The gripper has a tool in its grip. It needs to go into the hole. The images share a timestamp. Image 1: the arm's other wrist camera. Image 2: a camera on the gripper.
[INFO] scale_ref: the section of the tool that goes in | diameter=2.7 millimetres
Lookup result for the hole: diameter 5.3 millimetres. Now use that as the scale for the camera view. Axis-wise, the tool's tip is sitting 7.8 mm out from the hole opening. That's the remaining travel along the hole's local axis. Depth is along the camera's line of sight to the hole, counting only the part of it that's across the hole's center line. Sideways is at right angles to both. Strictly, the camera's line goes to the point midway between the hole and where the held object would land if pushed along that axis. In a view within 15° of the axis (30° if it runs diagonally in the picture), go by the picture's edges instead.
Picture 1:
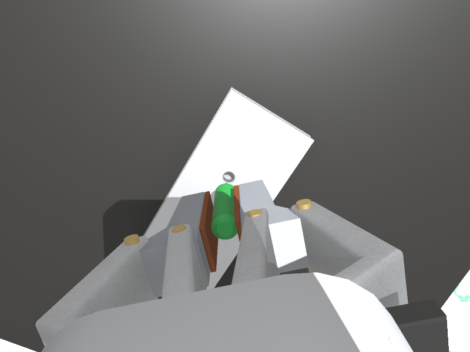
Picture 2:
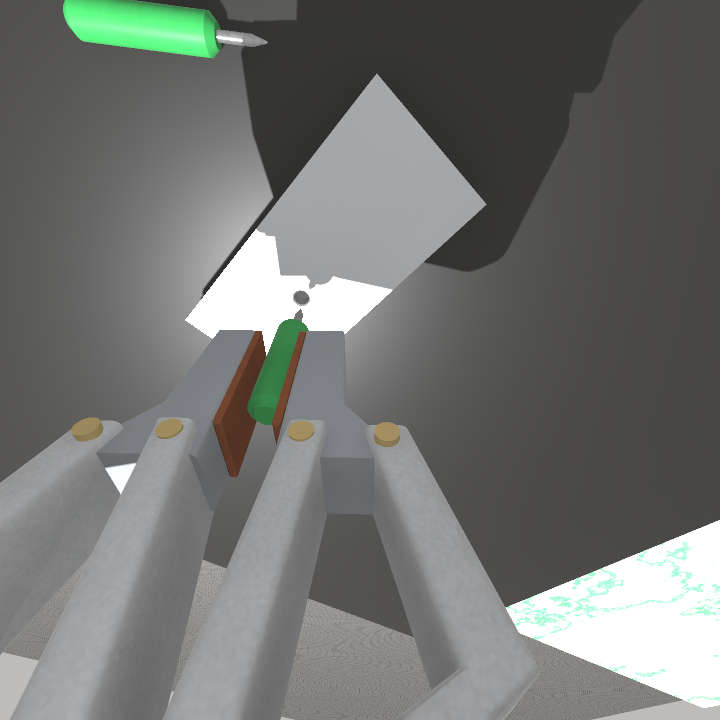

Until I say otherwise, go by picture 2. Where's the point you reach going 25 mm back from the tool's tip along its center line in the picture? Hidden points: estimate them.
[287, 351]

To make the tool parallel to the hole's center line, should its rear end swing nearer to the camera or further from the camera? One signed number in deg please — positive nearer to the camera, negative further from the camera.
0

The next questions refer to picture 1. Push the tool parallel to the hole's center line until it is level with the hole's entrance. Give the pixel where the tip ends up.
[226, 177]

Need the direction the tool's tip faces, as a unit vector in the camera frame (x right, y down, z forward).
[-0.01, -0.30, 0.95]

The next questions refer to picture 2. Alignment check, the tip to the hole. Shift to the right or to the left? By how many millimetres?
1.1 mm left

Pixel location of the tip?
[301, 309]

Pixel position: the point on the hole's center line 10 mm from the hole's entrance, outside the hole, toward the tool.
[296, 312]

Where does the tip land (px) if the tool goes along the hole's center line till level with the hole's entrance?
[304, 298]

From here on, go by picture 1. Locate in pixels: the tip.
[226, 182]

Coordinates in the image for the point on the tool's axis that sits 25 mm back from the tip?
[225, 202]

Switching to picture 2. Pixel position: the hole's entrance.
[301, 298]

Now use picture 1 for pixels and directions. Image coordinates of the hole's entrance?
[228, 177]

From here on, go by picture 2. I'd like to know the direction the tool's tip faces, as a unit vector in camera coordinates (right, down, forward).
[0.03, -0.58, 0.81]

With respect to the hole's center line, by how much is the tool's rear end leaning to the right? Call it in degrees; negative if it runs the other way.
0

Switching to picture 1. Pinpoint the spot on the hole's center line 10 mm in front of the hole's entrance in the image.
[228, 184]

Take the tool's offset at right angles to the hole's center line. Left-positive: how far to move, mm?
-1.1 mm

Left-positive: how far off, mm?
1.1 mm
